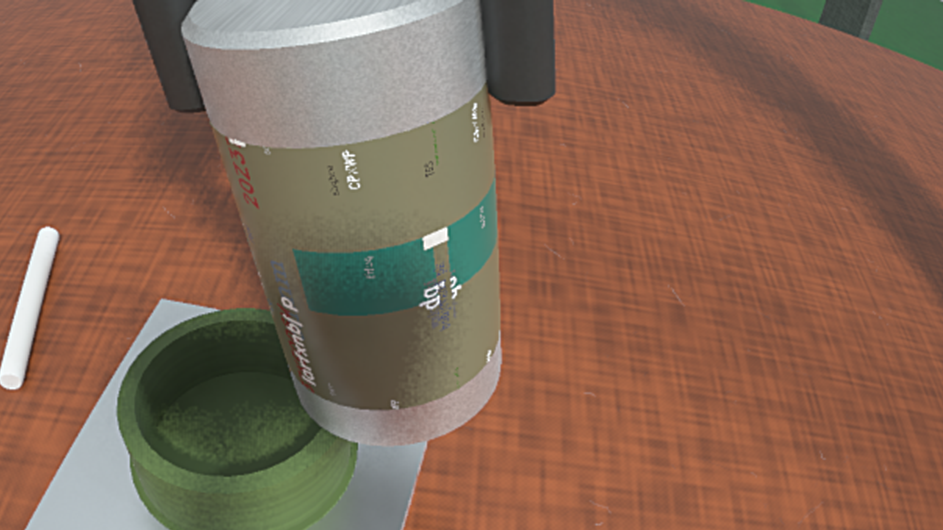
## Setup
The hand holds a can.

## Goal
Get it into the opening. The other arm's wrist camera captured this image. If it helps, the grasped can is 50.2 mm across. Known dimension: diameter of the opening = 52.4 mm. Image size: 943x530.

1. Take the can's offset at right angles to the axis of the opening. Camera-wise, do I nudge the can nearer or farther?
farther
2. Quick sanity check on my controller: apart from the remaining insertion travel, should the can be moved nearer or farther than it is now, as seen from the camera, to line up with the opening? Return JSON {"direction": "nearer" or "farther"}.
{"direction": "farther"}
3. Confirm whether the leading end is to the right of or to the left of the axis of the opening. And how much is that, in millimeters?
Right, 42 mm
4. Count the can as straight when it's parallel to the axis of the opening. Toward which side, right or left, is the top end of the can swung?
left
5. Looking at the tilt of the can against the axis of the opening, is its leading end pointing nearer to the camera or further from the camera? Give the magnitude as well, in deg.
Nearer, 3.6 degrees
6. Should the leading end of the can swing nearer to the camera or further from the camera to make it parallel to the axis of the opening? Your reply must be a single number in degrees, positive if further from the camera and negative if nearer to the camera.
3.6
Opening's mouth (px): (232, 391)
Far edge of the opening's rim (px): (235, 320)
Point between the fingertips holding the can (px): (349, 97)
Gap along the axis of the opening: 11 mm
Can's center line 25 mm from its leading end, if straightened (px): (404, 294)
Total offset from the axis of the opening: 42 mm
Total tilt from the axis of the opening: 10.2 degrees
